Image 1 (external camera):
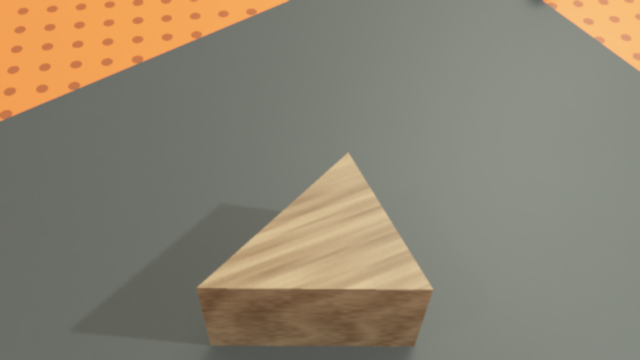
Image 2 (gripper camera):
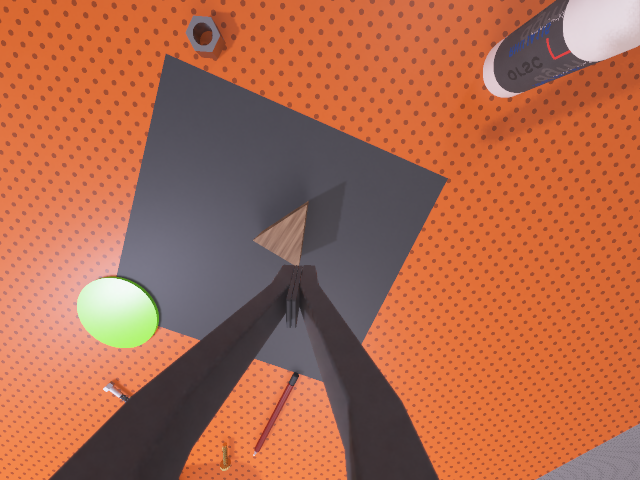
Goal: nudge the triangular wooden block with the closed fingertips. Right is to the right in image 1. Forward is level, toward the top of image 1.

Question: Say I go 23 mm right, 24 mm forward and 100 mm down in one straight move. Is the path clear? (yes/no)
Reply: yes
